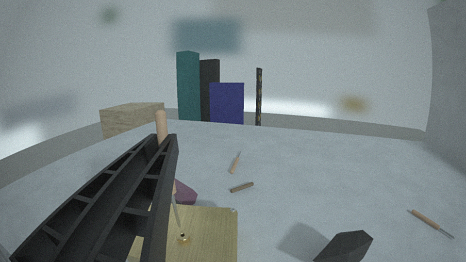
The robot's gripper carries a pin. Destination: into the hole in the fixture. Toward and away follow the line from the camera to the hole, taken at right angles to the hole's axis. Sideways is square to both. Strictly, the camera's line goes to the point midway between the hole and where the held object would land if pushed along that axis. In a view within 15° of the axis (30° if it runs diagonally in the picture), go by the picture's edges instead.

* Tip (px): (180, 228)
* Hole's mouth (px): (182, 234)
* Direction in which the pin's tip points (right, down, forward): [0.00, 0.96, 0.27]
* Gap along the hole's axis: 10.1 mm
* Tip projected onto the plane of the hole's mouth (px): (182, 235)
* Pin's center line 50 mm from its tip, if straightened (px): (169, 182)

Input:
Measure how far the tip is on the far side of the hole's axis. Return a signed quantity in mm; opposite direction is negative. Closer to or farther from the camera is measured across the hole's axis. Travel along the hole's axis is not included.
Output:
-0.2
